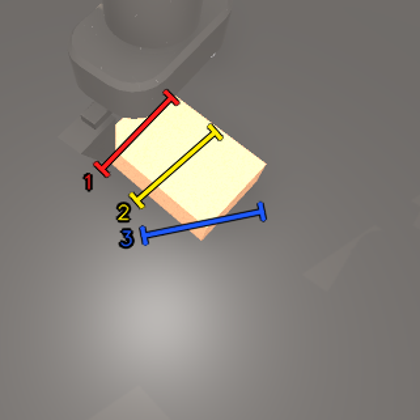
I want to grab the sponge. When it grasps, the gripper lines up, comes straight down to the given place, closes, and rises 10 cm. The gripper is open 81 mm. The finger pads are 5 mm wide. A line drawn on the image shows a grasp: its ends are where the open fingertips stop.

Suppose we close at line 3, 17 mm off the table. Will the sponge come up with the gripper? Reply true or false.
false
